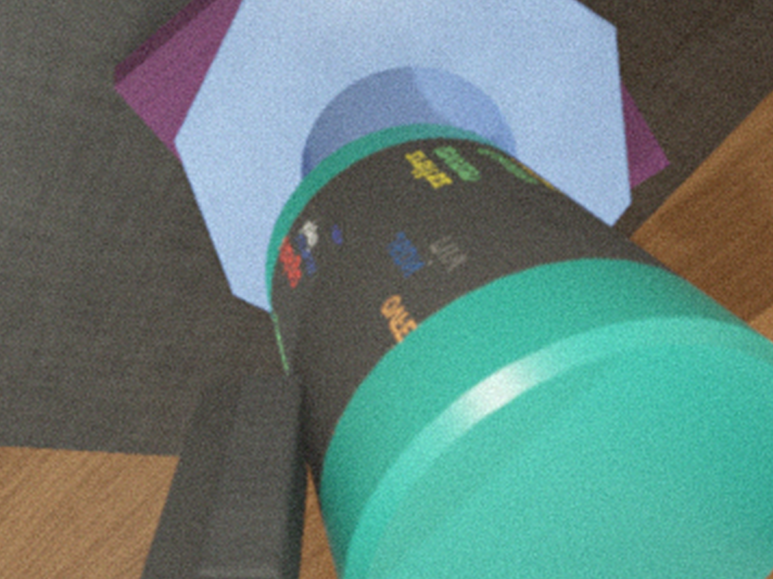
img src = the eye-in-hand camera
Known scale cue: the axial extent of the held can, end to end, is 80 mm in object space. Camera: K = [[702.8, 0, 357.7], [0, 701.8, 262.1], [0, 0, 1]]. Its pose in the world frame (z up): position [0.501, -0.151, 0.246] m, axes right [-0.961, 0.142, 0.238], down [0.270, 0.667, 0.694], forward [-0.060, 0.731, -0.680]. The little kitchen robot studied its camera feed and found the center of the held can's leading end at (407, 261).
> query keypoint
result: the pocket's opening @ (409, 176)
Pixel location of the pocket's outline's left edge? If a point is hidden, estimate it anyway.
(303, 195)
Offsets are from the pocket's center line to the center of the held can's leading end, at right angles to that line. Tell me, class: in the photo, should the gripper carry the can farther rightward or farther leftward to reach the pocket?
It should carry it farther rightward.
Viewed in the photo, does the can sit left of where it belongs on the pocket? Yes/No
Yes
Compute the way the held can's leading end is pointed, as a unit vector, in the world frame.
[0.05, 0.31, -0.95]
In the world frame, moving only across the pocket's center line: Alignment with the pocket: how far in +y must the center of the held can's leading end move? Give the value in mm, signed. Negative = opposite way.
2.4
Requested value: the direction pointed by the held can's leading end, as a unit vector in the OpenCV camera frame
[-0.23, -0.44, 0.87]
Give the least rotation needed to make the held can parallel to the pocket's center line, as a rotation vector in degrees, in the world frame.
[3, 12, 4]
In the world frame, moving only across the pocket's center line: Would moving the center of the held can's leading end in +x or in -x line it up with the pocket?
-x
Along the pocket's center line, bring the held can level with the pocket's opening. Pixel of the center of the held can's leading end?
(394, 170)
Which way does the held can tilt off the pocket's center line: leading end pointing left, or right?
left
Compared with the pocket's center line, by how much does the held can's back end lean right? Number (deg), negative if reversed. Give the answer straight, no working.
13
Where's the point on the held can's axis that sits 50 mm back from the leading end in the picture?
(501, 401)
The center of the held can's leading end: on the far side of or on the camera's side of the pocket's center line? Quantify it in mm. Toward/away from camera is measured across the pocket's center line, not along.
camera's side, 2.7 mm
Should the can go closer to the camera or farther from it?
Farther
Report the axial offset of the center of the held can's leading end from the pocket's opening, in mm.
59.9 mm
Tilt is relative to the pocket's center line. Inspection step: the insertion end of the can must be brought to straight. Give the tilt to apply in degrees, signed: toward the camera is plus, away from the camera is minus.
-3°
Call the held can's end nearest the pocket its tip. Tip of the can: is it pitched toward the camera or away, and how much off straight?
Toward, 3°
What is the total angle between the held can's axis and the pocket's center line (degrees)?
13°
